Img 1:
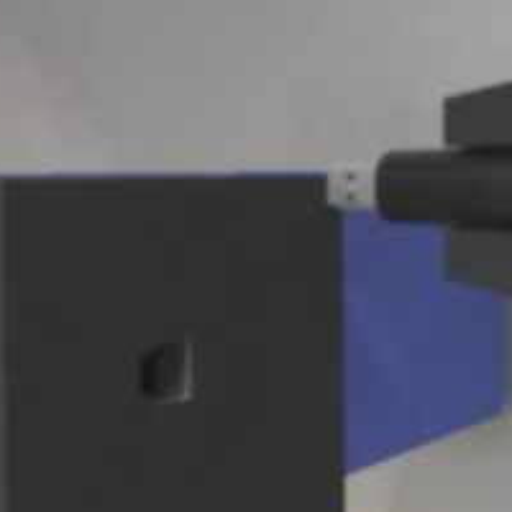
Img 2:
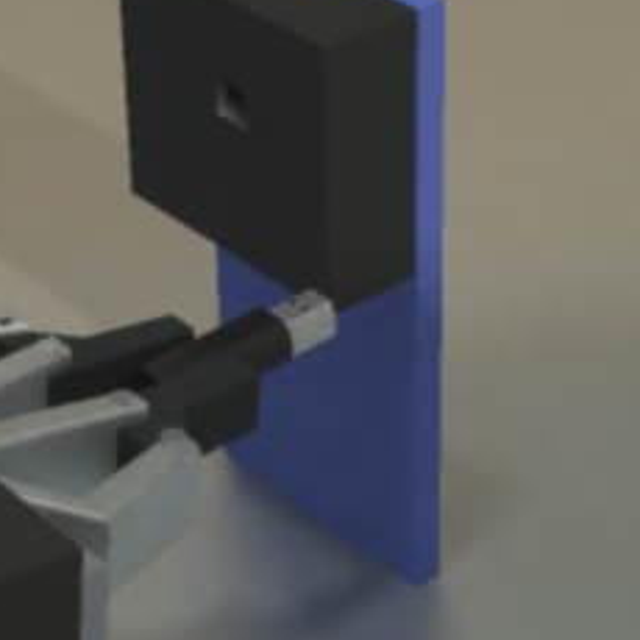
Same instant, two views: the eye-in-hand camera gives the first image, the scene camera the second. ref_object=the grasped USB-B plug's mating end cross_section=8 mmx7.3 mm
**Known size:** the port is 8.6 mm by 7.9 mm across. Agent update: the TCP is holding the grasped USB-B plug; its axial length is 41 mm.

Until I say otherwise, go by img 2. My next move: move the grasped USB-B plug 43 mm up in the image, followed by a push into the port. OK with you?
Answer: Yes. It's already straight, so go ahead.
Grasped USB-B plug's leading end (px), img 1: (342, 186)
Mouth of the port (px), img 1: (166, 374)
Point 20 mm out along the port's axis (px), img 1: (252, 400)
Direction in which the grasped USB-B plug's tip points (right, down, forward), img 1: [-0.76, 0.00, 0.65]
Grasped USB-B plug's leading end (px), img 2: (322, 310)
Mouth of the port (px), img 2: (231, 103)
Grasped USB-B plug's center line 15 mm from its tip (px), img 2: (261, 340)
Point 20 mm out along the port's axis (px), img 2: (149, 137)
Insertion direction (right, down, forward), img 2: [0.78, -0.34, 0.53]
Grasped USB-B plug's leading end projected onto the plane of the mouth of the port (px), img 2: (323, 309)
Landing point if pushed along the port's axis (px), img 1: (341, 186)
